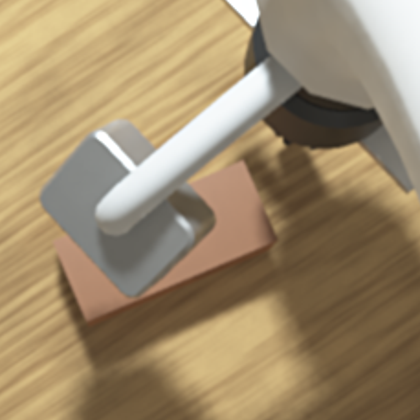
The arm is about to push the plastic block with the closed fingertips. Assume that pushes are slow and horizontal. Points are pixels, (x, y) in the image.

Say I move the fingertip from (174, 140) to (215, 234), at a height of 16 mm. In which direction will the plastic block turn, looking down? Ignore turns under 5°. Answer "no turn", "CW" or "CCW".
CW
